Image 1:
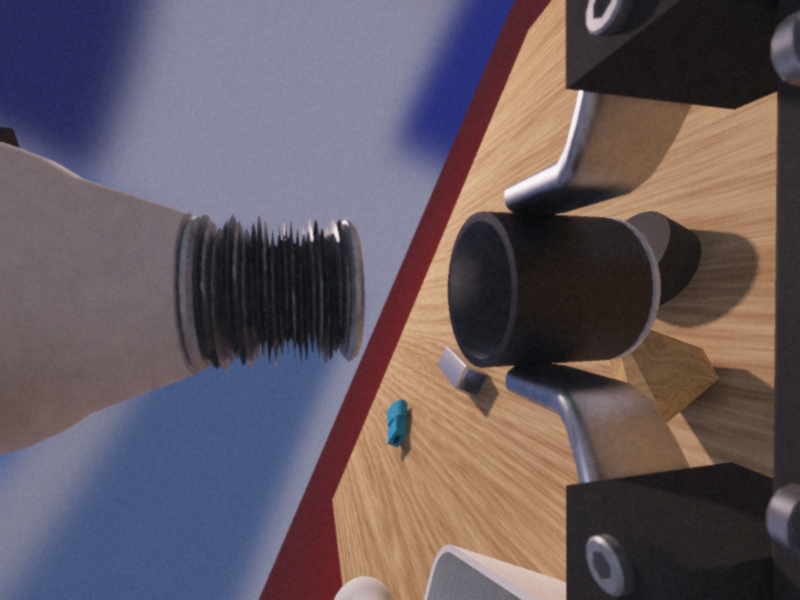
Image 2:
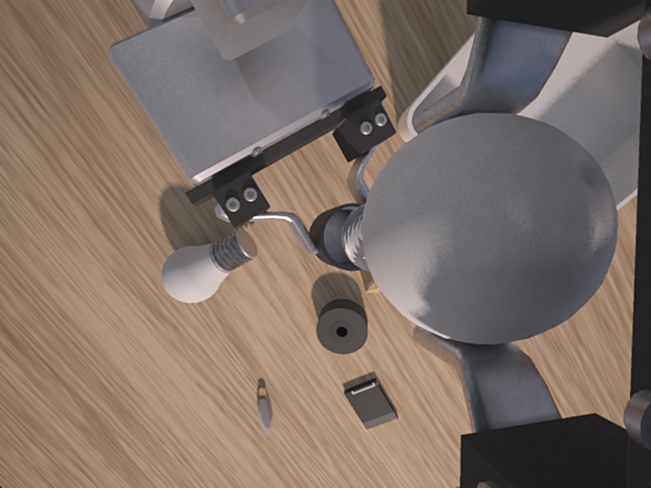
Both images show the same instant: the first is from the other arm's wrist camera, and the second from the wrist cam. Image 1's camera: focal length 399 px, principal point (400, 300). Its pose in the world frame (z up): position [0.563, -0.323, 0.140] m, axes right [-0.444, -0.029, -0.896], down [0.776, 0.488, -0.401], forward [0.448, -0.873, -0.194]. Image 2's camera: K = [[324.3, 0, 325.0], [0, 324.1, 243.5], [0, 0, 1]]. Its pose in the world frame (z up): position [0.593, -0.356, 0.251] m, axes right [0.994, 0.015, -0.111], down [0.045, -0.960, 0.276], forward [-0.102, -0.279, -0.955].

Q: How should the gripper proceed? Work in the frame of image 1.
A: It's lined up and straight, so slide it straight in.

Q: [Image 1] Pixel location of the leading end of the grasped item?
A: (352, 290)

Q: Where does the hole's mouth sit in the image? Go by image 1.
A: (475, 290)

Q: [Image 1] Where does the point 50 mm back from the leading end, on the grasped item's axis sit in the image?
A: (14, 298)

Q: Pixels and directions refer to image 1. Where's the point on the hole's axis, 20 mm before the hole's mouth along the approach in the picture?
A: (376, 290)

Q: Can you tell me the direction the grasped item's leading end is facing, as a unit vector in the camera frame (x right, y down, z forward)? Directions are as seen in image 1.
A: [0.96, -0.03, 0.27]

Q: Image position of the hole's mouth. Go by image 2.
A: (353, 237)

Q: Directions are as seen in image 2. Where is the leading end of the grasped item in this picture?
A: (373, 237)

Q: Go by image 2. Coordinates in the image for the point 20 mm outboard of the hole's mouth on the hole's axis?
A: (369, 237)

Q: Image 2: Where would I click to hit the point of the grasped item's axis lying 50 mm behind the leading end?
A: (458, 231)

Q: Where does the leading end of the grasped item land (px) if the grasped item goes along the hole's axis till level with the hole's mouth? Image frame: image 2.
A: (353, 237)

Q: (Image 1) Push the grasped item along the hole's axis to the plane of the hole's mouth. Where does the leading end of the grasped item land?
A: (475, 289)

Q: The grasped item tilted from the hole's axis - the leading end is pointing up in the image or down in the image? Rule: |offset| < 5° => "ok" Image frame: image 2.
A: ok

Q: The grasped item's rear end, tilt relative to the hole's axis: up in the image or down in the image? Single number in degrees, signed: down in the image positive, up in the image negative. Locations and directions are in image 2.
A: -1
